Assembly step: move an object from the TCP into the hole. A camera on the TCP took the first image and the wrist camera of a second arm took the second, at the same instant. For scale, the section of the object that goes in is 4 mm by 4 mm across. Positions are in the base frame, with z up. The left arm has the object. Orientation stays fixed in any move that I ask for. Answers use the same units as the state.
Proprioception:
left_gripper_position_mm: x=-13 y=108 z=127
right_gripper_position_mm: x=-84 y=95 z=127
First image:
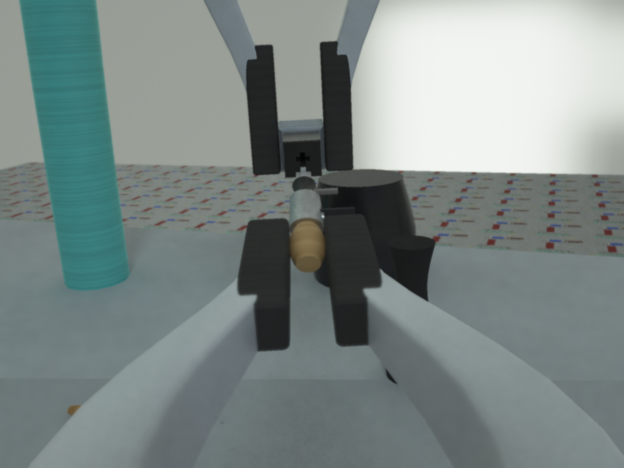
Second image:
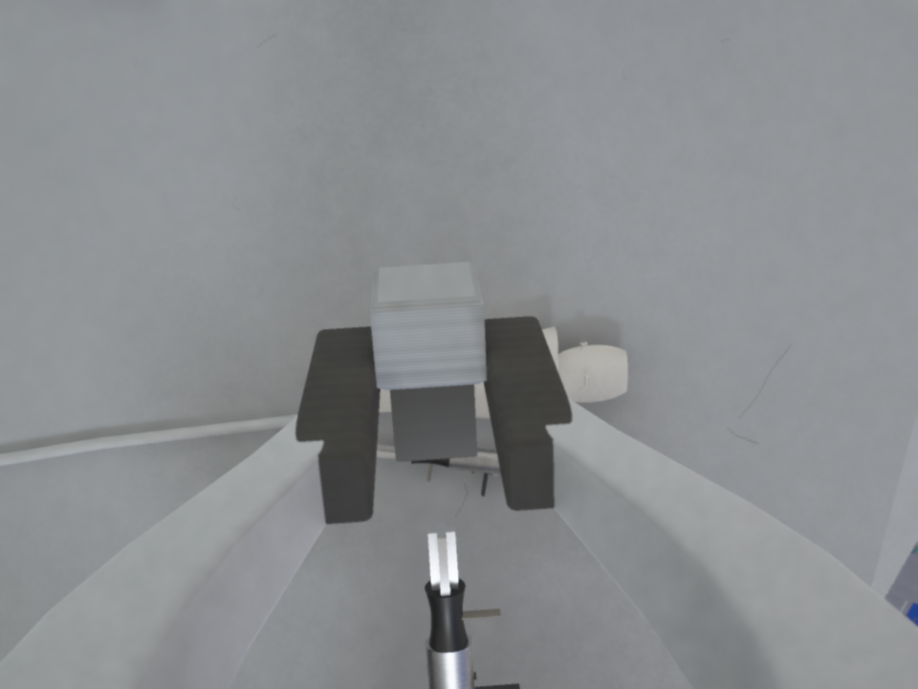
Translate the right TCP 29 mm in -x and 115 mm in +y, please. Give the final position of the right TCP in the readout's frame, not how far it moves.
x=-113 y=210 z=127
